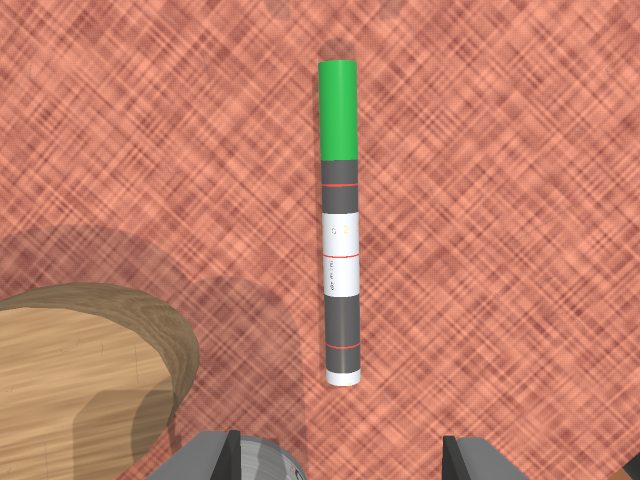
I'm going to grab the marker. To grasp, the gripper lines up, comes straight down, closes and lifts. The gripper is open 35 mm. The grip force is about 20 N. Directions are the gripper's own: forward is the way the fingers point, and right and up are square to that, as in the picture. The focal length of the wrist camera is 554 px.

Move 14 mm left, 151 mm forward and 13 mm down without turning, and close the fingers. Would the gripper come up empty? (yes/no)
yes
